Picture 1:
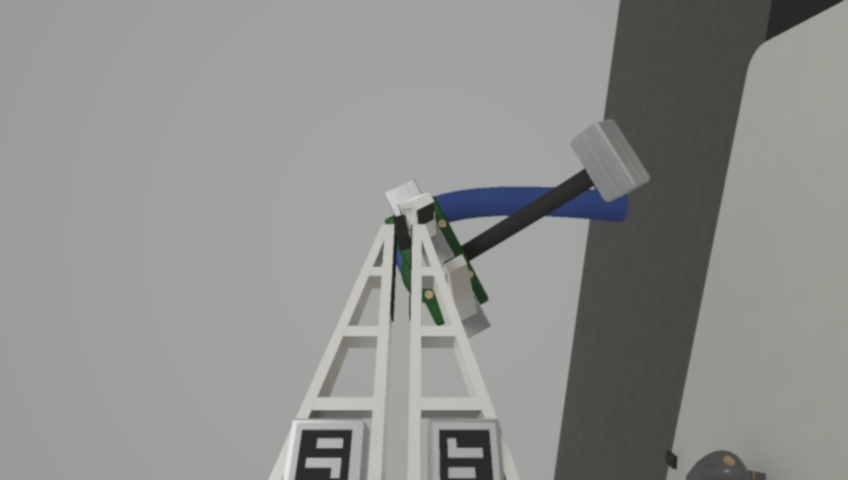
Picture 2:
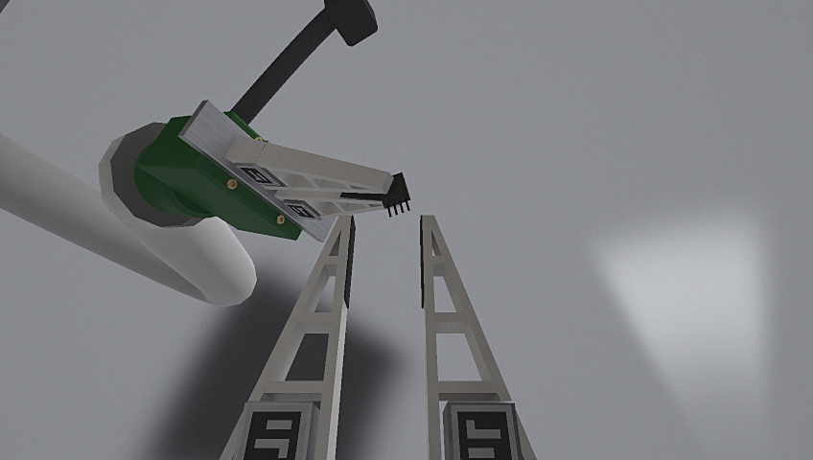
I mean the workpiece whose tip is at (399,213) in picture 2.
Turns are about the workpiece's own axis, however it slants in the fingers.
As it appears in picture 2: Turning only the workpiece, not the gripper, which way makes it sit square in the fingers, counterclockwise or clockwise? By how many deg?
Counterclockwise, 12°
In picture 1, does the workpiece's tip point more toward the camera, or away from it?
Away
